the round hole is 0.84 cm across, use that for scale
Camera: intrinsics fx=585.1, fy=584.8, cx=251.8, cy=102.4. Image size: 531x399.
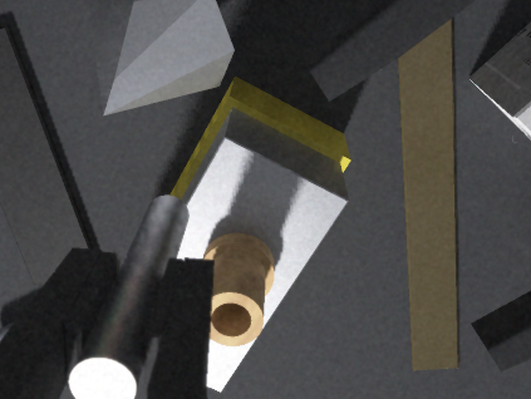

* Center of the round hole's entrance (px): (231,320)
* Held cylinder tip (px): (168,214)
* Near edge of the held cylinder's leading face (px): (172,195)
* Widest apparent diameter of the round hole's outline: 40 px
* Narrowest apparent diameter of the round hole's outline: 33 px
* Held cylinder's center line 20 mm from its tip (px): (145,275)
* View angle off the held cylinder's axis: 30.6 degrees
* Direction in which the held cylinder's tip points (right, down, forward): [0.05, -0.31, 0.95]
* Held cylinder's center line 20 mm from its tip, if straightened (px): (145,275)
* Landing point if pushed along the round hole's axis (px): (170,209)

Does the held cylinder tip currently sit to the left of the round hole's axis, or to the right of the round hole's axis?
Left

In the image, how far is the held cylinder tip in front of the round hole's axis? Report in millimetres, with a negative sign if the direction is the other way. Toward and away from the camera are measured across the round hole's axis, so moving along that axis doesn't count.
22

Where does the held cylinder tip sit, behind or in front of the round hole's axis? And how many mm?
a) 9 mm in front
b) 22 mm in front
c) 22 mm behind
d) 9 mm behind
b
